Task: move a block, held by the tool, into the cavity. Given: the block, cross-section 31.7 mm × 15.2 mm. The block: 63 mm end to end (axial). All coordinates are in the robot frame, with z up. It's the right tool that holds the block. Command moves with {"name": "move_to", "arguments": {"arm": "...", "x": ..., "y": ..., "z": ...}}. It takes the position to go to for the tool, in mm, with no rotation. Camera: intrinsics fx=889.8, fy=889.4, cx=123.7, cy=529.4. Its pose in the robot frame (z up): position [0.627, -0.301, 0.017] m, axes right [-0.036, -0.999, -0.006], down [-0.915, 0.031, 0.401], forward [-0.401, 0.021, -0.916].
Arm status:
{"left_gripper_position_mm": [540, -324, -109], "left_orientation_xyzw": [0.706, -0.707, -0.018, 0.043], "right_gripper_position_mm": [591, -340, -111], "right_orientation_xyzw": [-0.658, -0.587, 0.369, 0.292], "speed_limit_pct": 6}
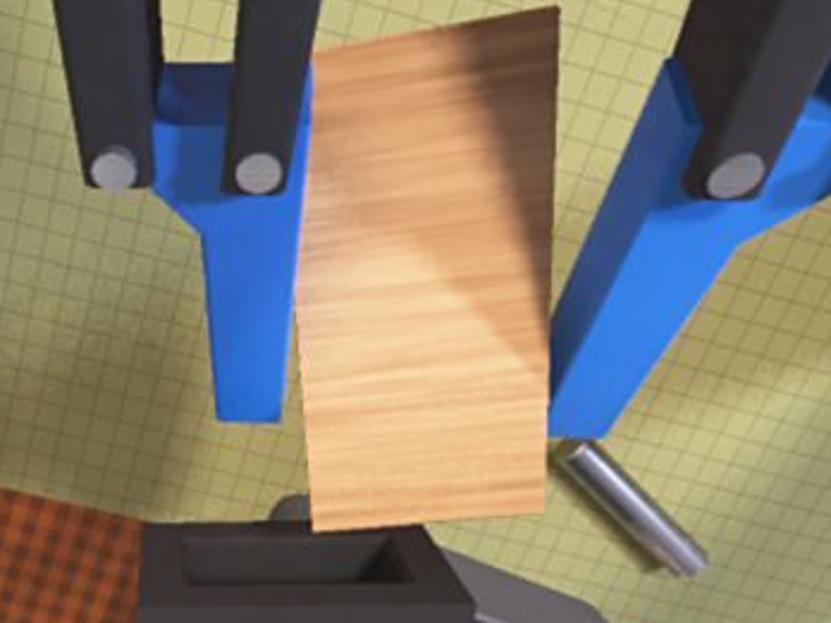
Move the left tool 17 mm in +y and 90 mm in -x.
{"name": "move_to", "arguments": {"arm": "left", "x": 450, "y": -307, "z": -109}}
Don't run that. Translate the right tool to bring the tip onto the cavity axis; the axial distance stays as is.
{"name": "move_to", "arguments": {"arm": "right", "x": 591, "y": -322, "z": -113}}
